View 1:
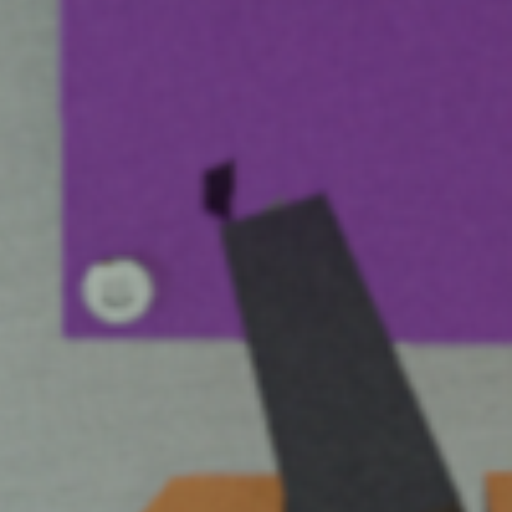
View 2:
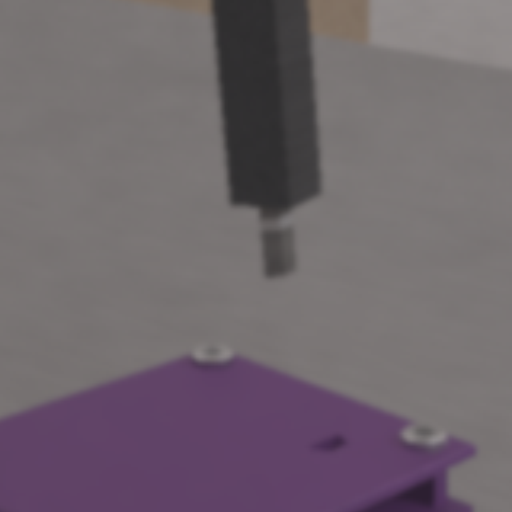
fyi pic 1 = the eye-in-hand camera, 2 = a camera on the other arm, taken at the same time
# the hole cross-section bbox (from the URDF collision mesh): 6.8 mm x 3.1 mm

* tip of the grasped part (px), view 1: (277, 228)
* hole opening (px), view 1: (217, 192)
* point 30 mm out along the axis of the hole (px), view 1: (205, 288)
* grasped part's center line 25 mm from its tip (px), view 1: (309, 324)
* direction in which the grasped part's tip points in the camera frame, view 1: [-0.14, -0.24, 0.96]
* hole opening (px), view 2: (330, 444)
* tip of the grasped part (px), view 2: (282, 273)
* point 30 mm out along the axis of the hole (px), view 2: (332, 240)
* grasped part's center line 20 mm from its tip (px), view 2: (270, 123)
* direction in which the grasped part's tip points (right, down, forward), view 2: [0.01, 0.91, 0.42]
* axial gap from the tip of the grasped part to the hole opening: 24.7 mm
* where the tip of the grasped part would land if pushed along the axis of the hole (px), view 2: (283, 439)
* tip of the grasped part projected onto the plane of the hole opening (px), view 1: (279, 156)
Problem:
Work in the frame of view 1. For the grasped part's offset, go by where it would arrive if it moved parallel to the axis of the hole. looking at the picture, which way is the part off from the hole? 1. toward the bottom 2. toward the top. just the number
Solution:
2
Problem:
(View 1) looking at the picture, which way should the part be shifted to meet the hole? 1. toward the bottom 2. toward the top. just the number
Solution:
1
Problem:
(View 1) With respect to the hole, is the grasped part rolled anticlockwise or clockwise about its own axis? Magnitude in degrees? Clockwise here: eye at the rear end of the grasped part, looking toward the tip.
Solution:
18° anticlockwise
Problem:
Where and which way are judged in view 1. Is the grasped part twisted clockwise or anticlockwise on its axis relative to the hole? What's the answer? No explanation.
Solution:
anticlockwise
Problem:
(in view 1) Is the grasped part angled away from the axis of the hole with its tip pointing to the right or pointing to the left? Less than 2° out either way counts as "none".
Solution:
left
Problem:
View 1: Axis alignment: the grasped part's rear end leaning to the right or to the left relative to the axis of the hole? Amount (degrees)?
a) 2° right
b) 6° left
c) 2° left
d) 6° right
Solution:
d
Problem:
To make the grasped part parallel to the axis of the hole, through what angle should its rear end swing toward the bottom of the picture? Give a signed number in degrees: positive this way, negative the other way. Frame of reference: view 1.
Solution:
0
